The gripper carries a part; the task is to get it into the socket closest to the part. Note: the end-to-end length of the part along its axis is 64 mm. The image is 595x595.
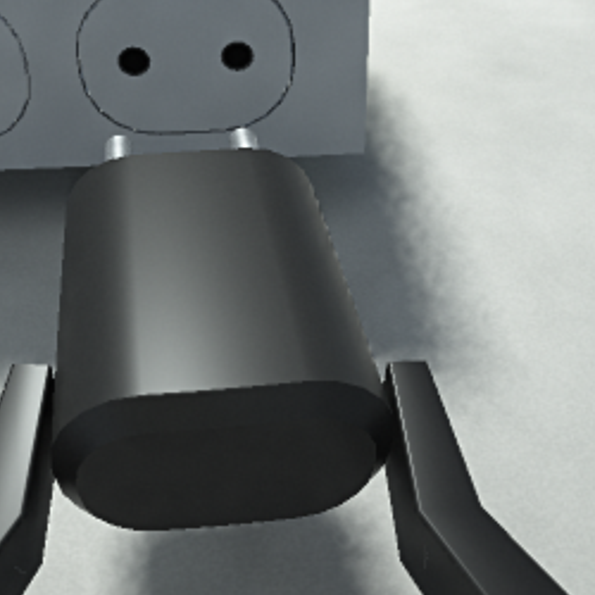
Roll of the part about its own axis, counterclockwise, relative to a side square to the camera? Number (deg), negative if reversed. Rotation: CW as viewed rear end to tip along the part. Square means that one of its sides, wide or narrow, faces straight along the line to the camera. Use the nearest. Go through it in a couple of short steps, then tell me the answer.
Across its tip, its midline runs from (105, 147) to (255, 137)
Square to the camera, that would run from (106, 152) to (255, 132)
So it's rolled about 5° clockwise
Final answer: -5

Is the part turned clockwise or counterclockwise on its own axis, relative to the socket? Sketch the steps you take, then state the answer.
Across its tip, its midline runs from (105, 147) to (255, 137)
Matched to the socket, that would run from (106, 149) to (255, 134)
So it's rolled about 3° clockwise
Final answer: clockwise

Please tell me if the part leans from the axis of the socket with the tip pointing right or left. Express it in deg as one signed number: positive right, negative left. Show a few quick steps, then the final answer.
Tip at (180, 142)
50 mm back along its center line: (213, 377)
If it were straight, that would be at (167, 390)
The difference has a component of 45.5 px right
At about 9.37 px/mm, that's 45.5 / 9.37 = 4.9 mm
Its rear end leans asin(4.9 / 50) = 6° that way, so its tip points left
Final answer: -6

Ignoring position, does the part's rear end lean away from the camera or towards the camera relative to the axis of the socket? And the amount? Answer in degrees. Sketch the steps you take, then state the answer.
If it were straight, the part would be seen about 32° from end-on
It's seen about 30° from end-on
Its rear end leans 32 - 30 = 2° towards the camera, so its tip points away from the camera
Final answer: 2 deg towards

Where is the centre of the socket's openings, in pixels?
(185, 58)

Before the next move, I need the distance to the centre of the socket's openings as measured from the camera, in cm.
15.7 cm

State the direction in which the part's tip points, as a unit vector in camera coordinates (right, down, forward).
[-0.10, -0.48, 0.87]

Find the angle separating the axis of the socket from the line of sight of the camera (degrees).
27

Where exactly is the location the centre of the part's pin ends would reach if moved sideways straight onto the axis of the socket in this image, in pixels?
(180, 142)

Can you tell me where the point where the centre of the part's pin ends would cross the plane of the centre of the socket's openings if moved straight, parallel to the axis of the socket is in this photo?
(185, 58)
